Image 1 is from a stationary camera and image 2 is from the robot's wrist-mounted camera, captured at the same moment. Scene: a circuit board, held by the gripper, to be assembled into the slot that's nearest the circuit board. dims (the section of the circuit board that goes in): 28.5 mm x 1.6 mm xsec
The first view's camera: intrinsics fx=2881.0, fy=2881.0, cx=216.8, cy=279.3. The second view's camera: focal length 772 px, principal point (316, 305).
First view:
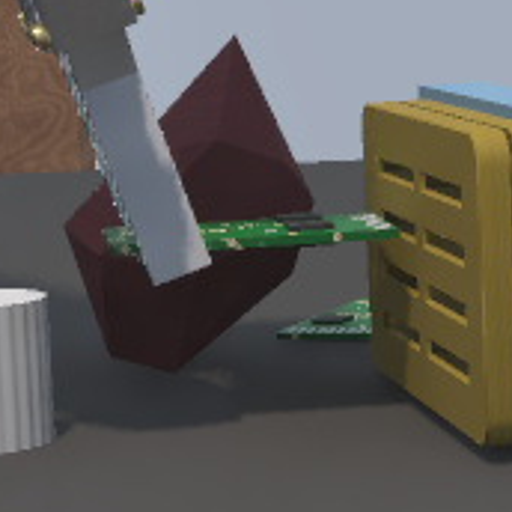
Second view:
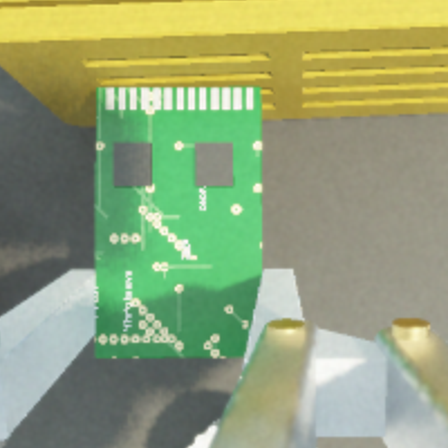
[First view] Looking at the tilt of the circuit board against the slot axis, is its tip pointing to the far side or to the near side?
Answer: near side

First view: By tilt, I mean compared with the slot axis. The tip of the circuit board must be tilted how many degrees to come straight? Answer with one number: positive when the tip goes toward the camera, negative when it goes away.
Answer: -2°

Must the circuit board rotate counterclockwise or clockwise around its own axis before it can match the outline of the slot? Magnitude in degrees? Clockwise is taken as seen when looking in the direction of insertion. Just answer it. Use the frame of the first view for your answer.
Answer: 0°

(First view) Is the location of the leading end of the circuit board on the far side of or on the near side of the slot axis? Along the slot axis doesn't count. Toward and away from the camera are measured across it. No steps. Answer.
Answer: far side

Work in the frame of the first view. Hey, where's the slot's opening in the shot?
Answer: (397, 225)

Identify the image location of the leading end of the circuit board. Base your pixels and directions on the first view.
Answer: (386, 225)

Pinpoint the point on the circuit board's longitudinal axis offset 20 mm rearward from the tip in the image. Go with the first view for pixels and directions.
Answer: (267, 232)

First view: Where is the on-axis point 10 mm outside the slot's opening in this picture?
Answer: (338, 229)

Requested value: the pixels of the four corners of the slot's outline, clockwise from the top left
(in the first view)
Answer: (380, 211), (414, 227), (414, 239), (380, 223)

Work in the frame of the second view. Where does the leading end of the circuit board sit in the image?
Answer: (179, 88)

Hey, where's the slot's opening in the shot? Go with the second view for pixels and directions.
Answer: (185, 78)

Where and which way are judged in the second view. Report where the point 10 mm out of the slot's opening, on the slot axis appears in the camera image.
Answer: (187, 135)

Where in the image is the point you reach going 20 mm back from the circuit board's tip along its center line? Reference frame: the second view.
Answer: (179, 202)

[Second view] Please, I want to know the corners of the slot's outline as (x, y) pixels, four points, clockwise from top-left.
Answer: (100, 79), (267, 73), (267, 77), (103, 83)

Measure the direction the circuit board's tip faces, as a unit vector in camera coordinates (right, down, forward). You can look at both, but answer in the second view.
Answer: [-0.01, -1.00, 0.04]

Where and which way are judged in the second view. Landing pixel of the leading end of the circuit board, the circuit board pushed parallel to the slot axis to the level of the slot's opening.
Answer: (179, 78)

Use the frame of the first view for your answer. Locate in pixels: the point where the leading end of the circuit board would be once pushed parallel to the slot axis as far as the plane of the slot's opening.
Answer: (395, 224)

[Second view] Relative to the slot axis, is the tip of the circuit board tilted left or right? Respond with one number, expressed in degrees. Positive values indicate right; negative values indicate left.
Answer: 2

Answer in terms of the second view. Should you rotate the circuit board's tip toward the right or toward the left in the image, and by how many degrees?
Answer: Toward the left, 2°
